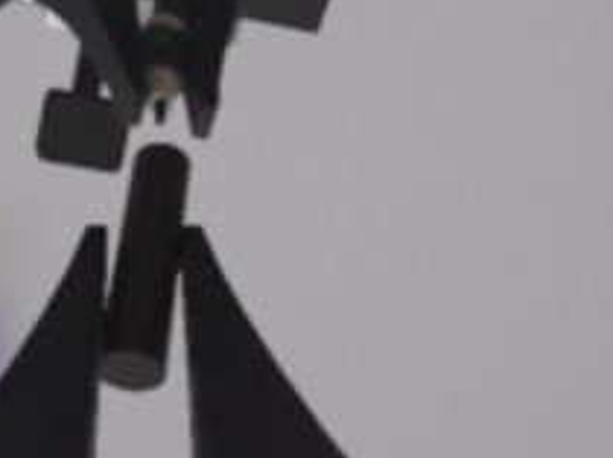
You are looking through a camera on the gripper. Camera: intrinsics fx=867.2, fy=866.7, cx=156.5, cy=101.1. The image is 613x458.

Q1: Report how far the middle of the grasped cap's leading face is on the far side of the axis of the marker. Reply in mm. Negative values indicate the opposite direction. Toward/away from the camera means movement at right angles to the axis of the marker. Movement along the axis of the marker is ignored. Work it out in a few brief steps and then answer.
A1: Leading end at [162, 162], marker at [160, 122]
Gap along the axis ≈ 11.0 mm
Pushed straight on, it lands at [162, 136]
Its miss has a component of 14.7 px to the far side
Scale that way ≈ 3.96 px/mm
Offset = 14.7 / 3.96 = 3.7 mm
=> 3.7
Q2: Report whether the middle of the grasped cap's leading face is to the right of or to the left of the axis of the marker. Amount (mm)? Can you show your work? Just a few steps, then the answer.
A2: Leading end at [162, 162], marker at [160, 122]
Gap along the axis ≈ 11.0 mm
Pushed straight on, it lands at [162, 136]
Its miss has a component of 3.0 px right
Scale that way ≈ 4.51 px/mm
Offset = 3.0 / 4.51 = 0.7 mm
=> 0.7 mm right
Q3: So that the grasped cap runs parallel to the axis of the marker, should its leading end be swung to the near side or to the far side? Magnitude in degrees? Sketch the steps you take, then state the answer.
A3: Leading end at [162, 162]
50 mm back along its center line: [130, 371]
If it were straight, that would be at [159, 322]
The difference has a component of 58.2 px to the far side
At about 4.67 px/mm, that's 58.2 / 4.67 = 12.5 mm
Its back end leans asin(12.5 / 50) = 14° that way, so its leading end points to the near side
=> 14° to the far side
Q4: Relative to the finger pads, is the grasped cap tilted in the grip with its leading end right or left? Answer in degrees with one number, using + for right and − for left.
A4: 7
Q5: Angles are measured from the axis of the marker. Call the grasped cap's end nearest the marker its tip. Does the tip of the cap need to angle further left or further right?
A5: Further left
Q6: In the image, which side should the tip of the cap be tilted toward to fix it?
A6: Left
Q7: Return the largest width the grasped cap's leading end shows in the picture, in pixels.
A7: 58
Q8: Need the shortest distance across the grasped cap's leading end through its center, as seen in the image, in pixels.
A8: 41
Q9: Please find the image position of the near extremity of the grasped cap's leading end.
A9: [162, 141]
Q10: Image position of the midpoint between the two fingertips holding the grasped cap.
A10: [144, 243]
